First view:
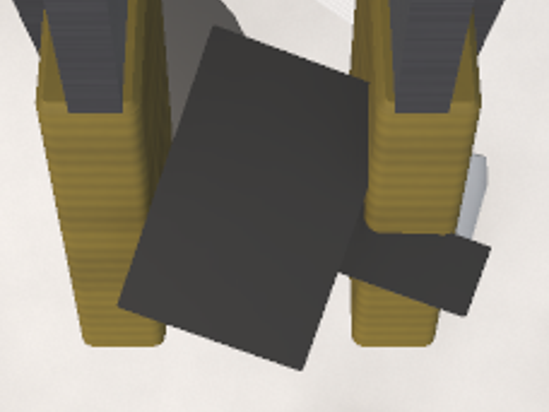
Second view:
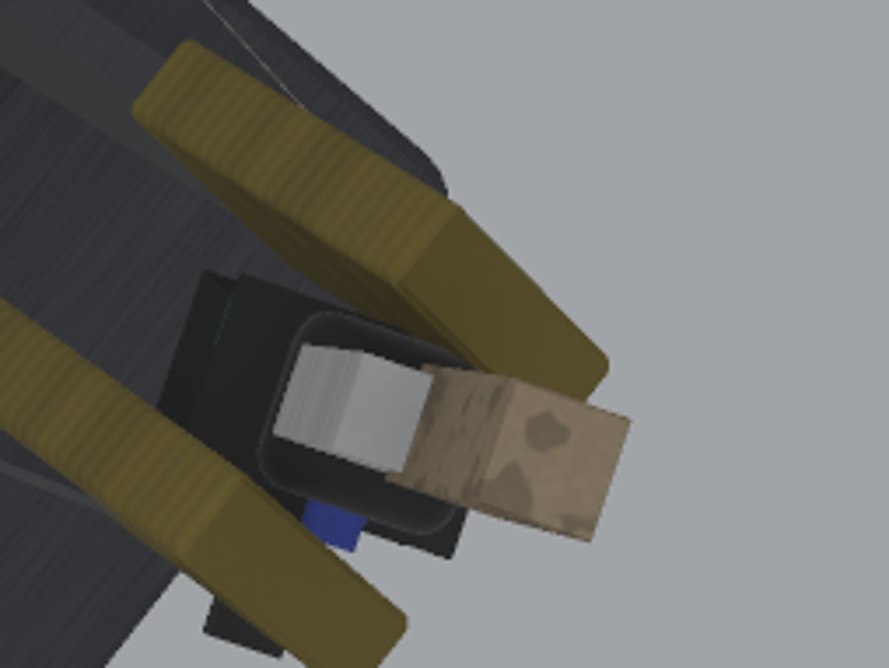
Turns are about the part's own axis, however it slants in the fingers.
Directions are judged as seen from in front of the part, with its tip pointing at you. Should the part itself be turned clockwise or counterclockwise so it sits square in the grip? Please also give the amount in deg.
20° clockwise
